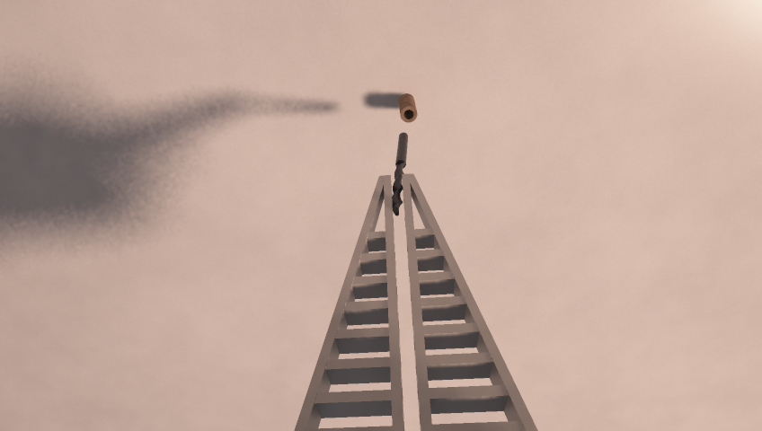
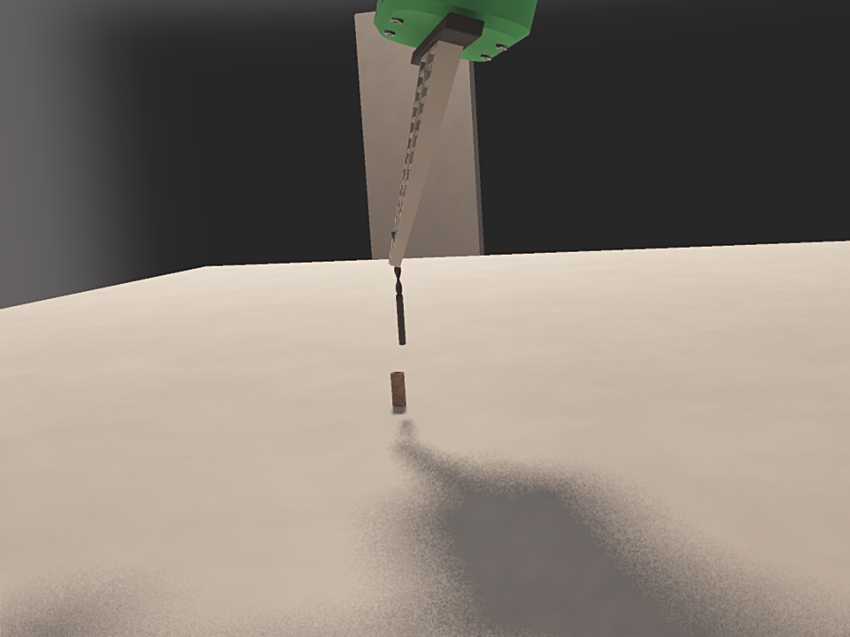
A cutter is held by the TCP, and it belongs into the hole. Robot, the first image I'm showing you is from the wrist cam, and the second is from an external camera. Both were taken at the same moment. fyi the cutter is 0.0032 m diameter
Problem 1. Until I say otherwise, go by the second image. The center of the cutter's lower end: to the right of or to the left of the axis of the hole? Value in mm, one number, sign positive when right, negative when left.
3
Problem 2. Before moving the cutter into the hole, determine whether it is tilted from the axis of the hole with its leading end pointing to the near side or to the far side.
Far side
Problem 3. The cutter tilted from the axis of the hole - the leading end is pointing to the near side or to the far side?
Far side
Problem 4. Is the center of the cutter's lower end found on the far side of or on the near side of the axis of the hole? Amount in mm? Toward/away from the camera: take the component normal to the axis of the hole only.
2 mm to the near side
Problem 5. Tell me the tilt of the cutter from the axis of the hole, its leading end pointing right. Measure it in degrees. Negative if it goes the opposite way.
0
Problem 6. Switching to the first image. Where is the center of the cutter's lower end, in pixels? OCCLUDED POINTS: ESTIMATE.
(403, 136)
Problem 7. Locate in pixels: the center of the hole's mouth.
(408, 114)
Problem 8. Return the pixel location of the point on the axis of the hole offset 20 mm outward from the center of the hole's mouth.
(412, 135)
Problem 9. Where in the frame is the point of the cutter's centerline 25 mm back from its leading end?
(400, 168)
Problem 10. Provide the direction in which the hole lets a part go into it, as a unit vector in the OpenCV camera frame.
[0.01, -0.53, 0.85]
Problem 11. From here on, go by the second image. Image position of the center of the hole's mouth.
(397, 372)
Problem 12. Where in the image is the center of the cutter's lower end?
(402, 344)
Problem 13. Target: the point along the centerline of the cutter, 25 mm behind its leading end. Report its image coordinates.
(398, 289)
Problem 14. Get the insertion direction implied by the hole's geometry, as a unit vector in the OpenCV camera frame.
[0.06, 0.99, 0.14]
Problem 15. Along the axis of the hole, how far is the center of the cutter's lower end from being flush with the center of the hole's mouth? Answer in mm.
13 mm
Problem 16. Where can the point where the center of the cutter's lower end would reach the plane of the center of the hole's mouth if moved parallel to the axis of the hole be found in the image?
(404, 373)
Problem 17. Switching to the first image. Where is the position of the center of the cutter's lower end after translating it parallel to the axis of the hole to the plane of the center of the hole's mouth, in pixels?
(401, 122)
